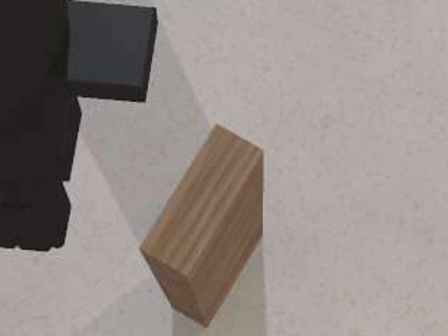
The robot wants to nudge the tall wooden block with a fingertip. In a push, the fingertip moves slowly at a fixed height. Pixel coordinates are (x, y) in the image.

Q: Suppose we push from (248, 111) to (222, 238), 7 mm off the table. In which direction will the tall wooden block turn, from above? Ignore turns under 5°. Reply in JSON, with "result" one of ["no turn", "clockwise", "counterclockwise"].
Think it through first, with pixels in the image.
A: In the image, it goes mostly down.
The center of mass is at (211, 241). Projected to the push's height, it's at (216, 267).
The push's line passes through the center of mass.
Pushing down, through the center of mass, slides it with almost no turn.
Answer: {"result": "no turn"}
